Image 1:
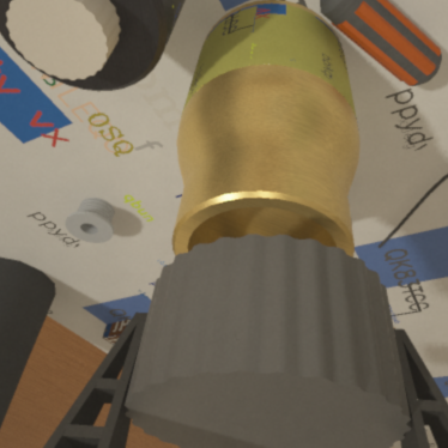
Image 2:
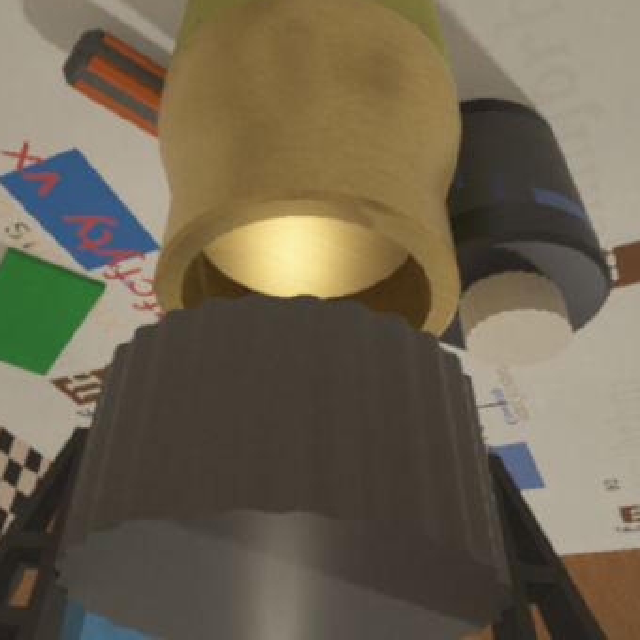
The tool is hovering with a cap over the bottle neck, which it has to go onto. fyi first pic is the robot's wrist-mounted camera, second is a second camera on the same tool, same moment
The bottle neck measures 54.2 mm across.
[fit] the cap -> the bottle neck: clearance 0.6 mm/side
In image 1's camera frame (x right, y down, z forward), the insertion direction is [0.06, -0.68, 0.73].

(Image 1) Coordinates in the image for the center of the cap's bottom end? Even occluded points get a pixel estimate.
(269, 304)
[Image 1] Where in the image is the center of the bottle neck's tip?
(262, 256)
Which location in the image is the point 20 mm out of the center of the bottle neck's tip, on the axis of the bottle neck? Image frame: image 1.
(258, 320)
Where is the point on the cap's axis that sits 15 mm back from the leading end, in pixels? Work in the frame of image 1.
(267, 363)
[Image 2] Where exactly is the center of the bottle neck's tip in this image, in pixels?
(304, 304)
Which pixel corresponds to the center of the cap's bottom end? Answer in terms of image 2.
(286, 406)
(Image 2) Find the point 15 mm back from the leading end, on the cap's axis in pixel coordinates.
(282, 500)
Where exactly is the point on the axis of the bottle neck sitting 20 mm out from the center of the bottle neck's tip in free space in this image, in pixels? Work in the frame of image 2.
(303, 408)
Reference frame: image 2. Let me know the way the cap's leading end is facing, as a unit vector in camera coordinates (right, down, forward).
[0.06, -0.68, 0.73]
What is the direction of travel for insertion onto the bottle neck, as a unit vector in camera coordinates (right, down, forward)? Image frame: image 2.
[0.06, -0.68, 0.73]
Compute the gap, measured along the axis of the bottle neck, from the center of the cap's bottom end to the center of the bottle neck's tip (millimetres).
18 mm
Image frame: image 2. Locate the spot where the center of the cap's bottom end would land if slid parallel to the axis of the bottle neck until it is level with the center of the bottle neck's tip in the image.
(289, 318)
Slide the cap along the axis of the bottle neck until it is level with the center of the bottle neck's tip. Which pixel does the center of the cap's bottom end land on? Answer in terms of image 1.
(271, 248)
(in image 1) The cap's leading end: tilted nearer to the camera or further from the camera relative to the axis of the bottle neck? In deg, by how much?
0.0 deg
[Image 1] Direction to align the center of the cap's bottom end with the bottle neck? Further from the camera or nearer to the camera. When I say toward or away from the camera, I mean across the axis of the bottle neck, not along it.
Further
